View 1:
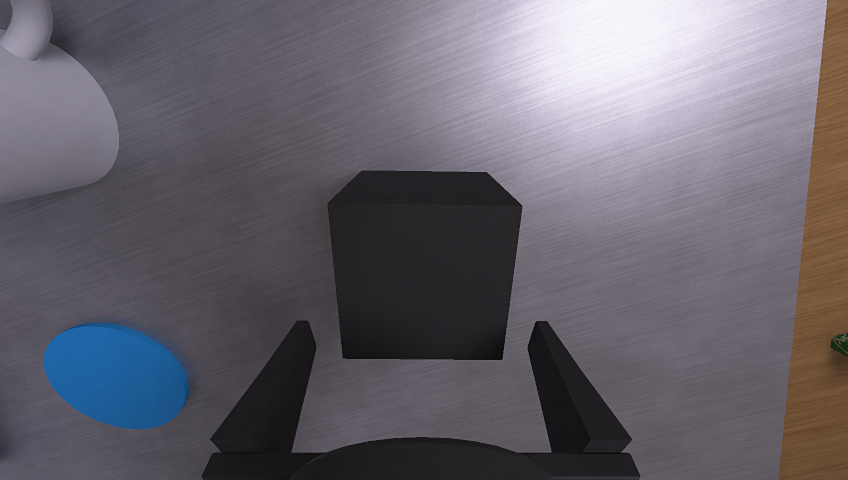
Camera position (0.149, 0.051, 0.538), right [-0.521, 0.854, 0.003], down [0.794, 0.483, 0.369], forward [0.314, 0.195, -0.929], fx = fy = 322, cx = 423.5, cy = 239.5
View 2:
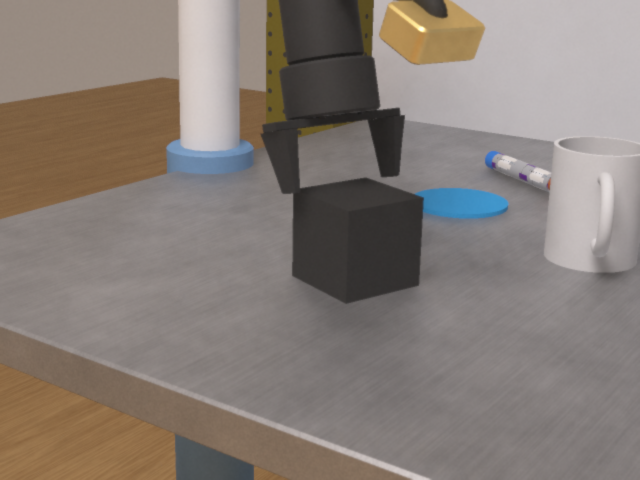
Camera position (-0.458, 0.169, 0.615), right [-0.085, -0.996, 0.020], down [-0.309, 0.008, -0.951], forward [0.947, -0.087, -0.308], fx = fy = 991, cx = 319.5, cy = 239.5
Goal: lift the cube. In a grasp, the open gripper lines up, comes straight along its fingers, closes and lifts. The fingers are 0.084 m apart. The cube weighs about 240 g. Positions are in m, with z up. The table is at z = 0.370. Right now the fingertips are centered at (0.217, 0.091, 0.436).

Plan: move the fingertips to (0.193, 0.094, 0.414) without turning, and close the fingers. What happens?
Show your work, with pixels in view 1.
Open fingertips: (358, 263) and (555, 263)
Their height above the table: 0.044 m
Way in: a finger hits the cube at (342, 315).
Answer: A finger hits the cube on the way in.

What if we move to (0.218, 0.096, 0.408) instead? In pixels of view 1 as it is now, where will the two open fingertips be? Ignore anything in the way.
(340, 300) and (519, 301)
